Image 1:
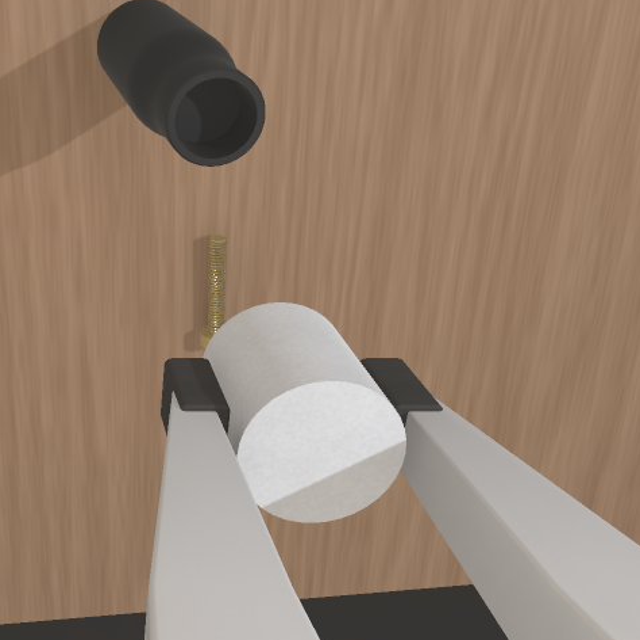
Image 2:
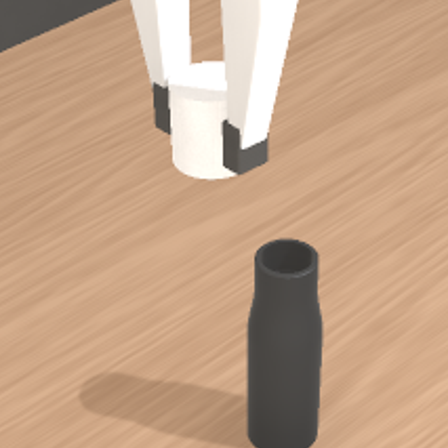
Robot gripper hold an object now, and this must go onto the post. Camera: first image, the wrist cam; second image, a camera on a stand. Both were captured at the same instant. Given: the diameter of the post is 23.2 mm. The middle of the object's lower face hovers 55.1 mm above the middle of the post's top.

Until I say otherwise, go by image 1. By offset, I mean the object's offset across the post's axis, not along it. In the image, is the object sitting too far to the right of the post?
No
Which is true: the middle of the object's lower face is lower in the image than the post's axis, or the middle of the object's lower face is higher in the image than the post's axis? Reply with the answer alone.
Lower
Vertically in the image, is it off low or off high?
Low
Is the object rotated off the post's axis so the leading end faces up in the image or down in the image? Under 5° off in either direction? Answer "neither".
neither
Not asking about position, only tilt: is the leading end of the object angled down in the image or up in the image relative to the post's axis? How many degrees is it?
Down, 1°
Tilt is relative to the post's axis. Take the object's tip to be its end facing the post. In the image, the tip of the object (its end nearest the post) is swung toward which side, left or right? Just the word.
right
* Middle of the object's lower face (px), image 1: (271, 366)
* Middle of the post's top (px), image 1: (216, 118)
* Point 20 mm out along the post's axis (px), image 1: (242, 144)
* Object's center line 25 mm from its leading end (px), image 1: (316, 445)
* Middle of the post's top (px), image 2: (286, 257)
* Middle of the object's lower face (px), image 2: (213, 158)
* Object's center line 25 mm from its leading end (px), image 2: (211, 87)
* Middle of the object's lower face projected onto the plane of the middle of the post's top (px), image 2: (216, 291)
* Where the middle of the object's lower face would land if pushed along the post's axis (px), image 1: (197, 246)
